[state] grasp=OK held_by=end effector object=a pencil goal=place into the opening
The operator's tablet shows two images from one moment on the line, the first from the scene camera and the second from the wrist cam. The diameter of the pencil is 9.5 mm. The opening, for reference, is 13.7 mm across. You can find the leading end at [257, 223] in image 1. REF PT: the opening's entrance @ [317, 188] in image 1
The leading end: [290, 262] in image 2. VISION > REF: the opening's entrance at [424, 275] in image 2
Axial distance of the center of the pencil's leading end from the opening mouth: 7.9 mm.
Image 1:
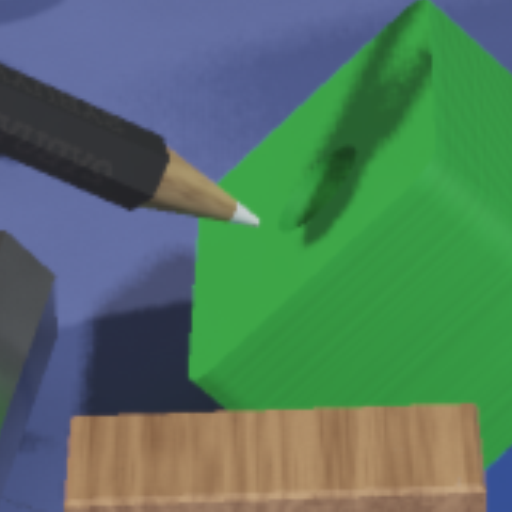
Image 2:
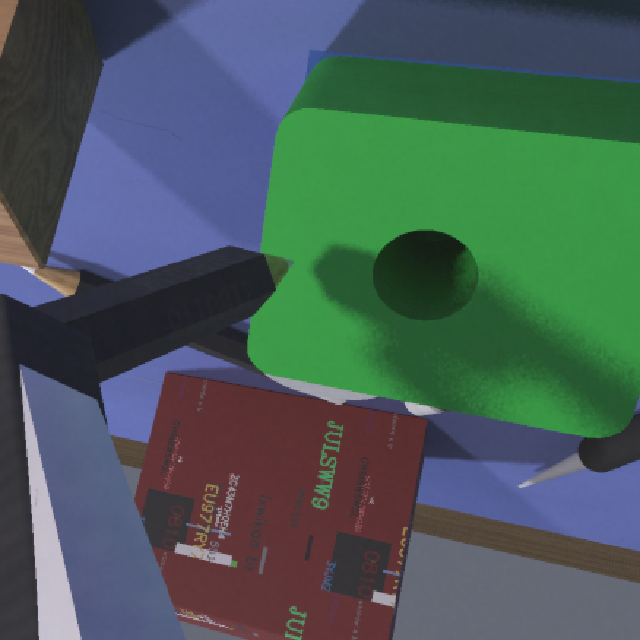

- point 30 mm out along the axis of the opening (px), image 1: [142, 35]
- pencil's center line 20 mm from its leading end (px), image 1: [120, 161]
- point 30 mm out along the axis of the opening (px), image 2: [411, 370]
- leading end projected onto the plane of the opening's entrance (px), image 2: [298, 242]
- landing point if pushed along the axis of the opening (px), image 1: [304, 264]
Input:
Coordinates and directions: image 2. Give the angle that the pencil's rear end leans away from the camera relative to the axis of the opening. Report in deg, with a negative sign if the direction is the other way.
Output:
-9
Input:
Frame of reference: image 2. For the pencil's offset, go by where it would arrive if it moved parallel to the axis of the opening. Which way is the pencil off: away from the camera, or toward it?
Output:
toward
